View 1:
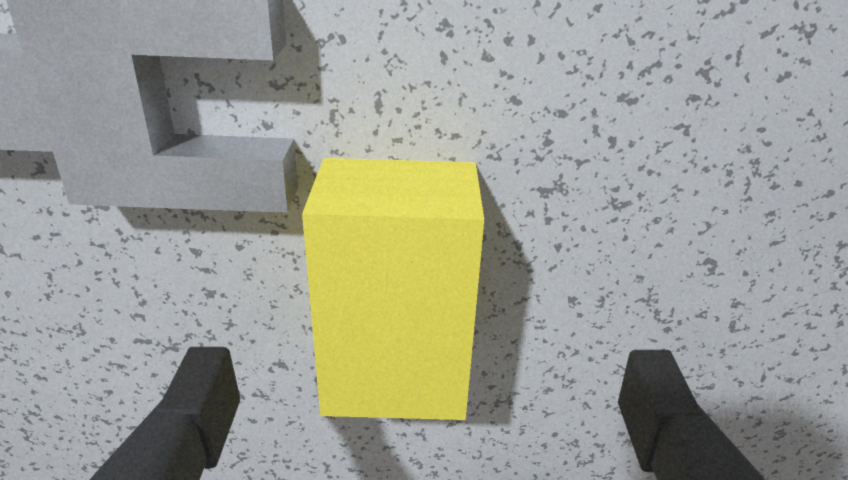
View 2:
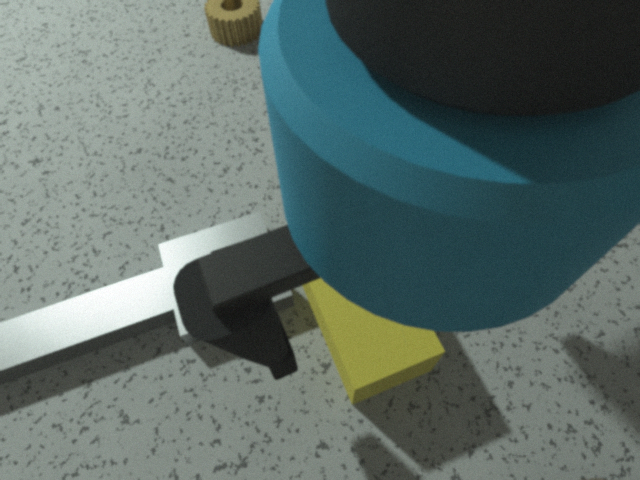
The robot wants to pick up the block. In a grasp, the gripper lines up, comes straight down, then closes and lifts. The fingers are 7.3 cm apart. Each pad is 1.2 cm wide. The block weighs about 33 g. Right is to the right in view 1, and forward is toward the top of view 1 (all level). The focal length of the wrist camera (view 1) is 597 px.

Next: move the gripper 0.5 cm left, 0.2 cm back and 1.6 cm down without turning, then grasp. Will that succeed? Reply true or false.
true
